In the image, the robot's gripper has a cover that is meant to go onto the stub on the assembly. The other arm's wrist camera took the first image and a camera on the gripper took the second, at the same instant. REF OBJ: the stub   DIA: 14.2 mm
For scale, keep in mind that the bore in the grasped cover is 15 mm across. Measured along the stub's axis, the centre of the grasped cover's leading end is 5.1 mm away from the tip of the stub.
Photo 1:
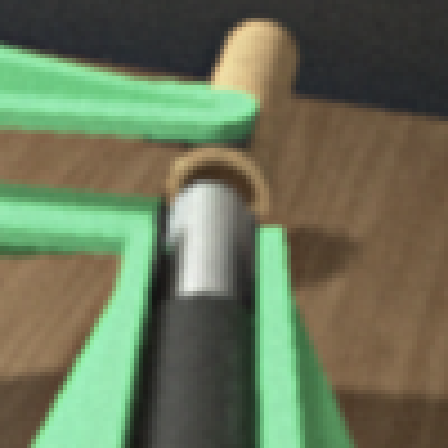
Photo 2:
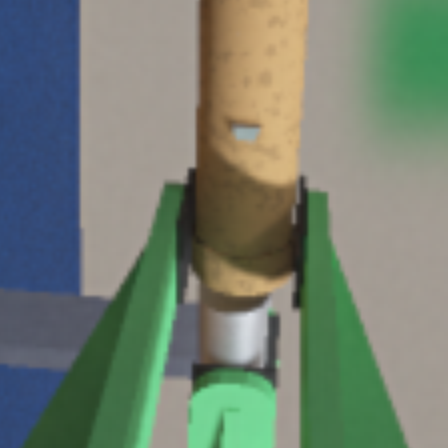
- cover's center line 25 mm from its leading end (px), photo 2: (247, 152)
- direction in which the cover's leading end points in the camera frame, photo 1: [-0.14, 0.34, -0.93]
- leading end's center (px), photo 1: (218, 196)
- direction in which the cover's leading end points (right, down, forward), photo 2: [-0.04, 0.94, 0.35]
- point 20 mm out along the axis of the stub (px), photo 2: (237, 210)
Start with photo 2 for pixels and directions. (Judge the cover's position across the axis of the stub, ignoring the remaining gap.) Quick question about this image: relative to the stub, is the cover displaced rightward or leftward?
It's displaced rightward.
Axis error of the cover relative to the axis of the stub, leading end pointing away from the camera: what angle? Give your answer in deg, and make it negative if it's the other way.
-7
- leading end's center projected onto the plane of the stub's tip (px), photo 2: (241, 284)
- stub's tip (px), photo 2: (233, 289)
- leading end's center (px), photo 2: (242, 266)
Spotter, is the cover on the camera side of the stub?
No
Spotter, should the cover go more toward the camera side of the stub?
Yes
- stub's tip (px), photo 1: (210, 216)
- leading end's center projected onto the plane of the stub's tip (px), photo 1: (217, 210)
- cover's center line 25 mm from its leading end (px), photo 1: (235, 141)
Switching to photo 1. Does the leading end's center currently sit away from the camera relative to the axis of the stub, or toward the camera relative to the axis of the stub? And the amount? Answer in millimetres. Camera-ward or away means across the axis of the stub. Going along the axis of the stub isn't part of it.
1.5 mm toward
